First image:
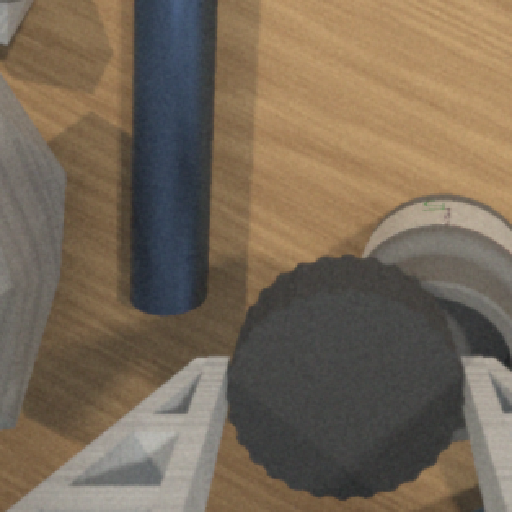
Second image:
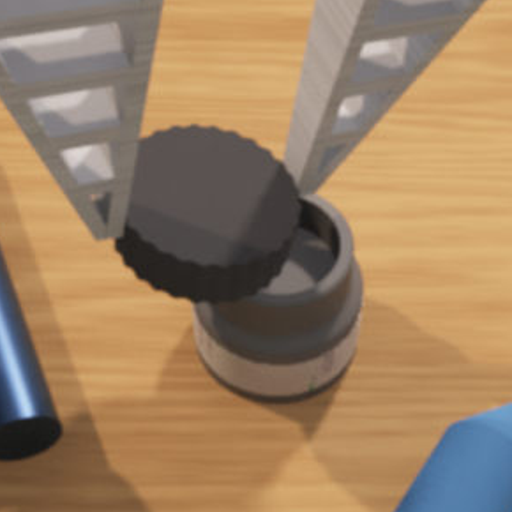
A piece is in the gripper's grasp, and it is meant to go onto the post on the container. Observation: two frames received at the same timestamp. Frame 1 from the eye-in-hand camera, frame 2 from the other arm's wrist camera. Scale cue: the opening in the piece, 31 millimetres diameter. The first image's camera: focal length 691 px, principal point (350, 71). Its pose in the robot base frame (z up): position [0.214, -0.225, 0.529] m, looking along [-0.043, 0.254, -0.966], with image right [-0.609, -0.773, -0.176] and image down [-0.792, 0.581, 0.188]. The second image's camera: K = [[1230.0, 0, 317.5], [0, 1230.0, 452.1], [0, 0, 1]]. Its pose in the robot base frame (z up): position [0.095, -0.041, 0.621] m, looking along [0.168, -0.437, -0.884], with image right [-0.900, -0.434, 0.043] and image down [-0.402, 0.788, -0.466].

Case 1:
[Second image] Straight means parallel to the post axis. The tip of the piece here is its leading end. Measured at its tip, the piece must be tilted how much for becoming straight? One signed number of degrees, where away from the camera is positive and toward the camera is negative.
+4°
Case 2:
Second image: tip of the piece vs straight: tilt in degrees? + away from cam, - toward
-4°
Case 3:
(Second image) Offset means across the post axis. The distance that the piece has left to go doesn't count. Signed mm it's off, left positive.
15.3 mm
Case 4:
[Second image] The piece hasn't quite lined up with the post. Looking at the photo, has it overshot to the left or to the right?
It has overshot to the left.
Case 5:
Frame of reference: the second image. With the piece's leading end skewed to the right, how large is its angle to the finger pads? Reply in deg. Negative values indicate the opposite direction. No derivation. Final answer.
0
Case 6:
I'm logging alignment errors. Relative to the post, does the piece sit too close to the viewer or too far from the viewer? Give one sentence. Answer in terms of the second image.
It sits too close to the viewer.
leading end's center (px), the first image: (345, 353)
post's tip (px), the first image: (437, 365)
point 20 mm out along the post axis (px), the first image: (429, 449)
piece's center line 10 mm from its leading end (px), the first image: (345, 393)
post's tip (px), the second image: (278, 242)
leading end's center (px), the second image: (200, 232)
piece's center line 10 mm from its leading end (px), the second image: (207, 196)
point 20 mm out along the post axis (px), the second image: (280, 176)
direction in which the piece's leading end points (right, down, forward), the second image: [-0.21, 0.52, 0.83]
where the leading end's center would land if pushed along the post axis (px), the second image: (202, 251)
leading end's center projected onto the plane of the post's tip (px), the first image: (351, 333)
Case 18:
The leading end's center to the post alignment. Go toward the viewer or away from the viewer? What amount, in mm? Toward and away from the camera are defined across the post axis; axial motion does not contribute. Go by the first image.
1.9 mm away
